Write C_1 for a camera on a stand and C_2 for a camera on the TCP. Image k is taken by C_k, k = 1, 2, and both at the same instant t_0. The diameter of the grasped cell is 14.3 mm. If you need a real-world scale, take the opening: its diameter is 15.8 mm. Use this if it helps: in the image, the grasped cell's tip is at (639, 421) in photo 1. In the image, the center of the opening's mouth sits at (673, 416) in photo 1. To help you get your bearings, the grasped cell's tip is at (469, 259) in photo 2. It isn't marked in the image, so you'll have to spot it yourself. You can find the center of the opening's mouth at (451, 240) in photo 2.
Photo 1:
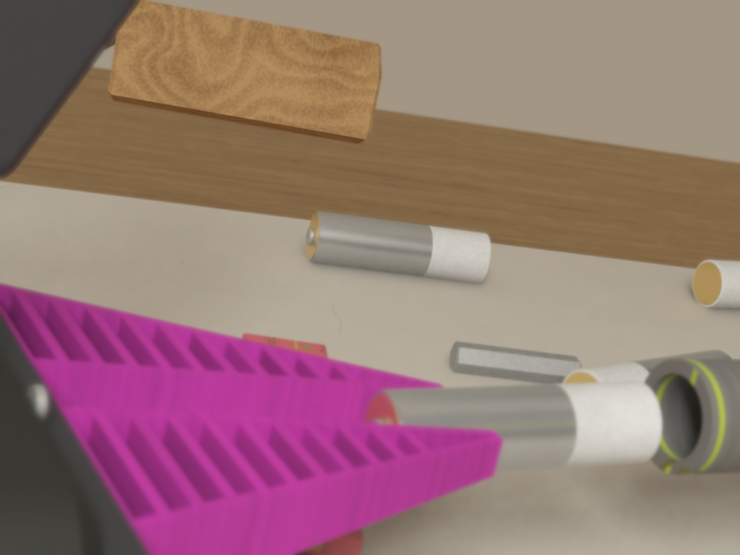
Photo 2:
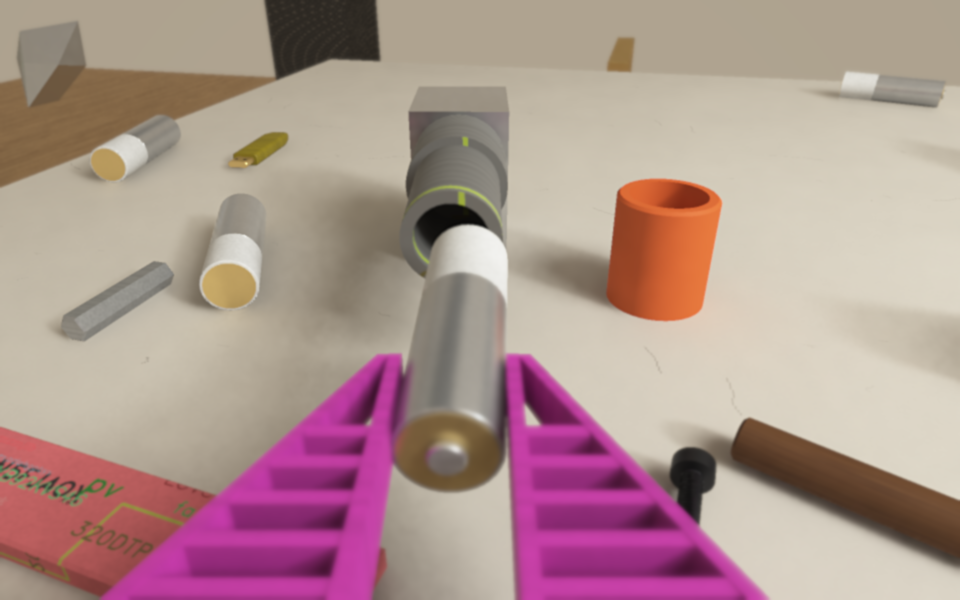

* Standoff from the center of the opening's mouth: 10.9 mm
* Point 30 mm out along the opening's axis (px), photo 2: (443, 316)
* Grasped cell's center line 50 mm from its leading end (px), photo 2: (447, 454)
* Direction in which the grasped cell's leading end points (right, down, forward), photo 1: [0.90, 0.00, 0.43]

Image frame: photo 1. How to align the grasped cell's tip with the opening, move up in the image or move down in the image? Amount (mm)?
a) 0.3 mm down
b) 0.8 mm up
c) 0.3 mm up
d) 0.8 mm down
b

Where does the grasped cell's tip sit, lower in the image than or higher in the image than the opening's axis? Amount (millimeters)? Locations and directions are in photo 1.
Lower, 0.8 mm
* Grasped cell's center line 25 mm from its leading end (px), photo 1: (515, 427)
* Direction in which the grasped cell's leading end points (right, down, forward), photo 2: [0.04, -0.53, 0.85]
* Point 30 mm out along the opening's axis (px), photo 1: (535, 419)

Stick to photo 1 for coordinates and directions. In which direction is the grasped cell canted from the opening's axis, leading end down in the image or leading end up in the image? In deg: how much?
Up, 1°

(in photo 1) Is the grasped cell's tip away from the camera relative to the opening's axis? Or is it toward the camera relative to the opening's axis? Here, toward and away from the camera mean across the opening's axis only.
Toward

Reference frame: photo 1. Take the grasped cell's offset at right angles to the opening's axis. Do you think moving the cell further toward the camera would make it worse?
Yes
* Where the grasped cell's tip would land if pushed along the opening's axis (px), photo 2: (470, 235)
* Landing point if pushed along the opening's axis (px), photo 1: (688, 420)

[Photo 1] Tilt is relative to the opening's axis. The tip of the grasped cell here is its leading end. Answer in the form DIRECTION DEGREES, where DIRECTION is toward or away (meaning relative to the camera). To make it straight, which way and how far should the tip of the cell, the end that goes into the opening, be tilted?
away 3

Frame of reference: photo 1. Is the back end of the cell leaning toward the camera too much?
No

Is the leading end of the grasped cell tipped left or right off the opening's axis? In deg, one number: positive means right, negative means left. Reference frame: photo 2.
2
